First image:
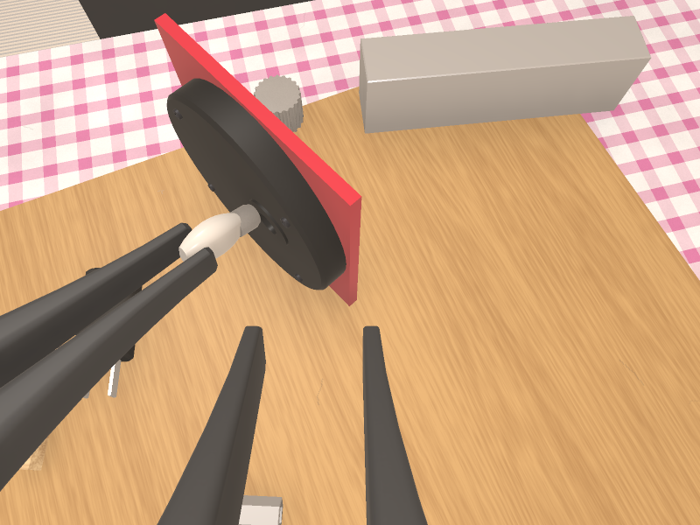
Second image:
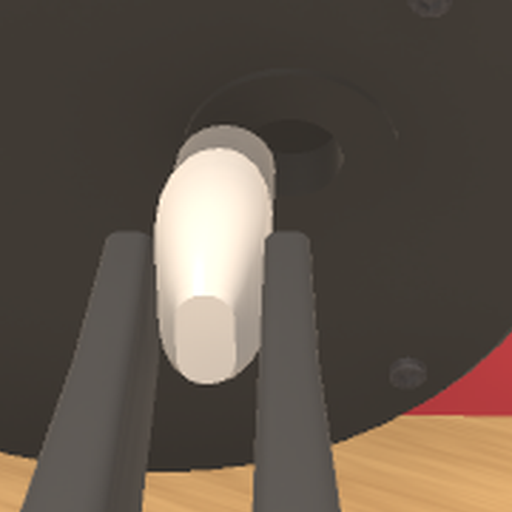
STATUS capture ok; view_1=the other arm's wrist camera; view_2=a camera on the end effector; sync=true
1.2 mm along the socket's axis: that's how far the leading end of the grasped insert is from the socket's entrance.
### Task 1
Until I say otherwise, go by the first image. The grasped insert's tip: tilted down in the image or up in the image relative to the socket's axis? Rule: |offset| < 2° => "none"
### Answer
down

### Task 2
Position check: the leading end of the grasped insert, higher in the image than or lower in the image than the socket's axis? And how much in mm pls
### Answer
higher, 6.6 mm

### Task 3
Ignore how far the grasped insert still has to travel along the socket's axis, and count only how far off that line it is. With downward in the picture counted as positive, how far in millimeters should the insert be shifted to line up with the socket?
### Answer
+6.6 mm

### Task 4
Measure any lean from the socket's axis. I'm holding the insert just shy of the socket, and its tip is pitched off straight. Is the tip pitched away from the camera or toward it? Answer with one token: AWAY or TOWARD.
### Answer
AWAY

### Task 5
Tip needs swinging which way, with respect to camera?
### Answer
Toward the camera.

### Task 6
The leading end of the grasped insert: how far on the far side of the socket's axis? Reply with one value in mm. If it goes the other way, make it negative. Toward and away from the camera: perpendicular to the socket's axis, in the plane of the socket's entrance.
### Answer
2.5

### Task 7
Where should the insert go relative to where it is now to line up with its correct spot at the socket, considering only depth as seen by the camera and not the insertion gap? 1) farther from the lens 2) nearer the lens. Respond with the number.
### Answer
2
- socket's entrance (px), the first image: [267, 223]
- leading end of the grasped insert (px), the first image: [254, 213]
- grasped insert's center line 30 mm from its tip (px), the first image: [192, 250]
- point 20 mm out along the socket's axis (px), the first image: [229, 254]
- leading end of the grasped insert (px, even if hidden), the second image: [226, 161]
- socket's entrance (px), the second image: [291, 158]
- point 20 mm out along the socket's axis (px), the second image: [288, 293]
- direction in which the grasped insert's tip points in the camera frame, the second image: [0.00, -0.40, 0.92]
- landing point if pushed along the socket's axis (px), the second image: [227, 154]
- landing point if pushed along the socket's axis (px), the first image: [256, 212]

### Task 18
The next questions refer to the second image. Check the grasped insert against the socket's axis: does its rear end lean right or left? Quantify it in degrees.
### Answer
left, 1°
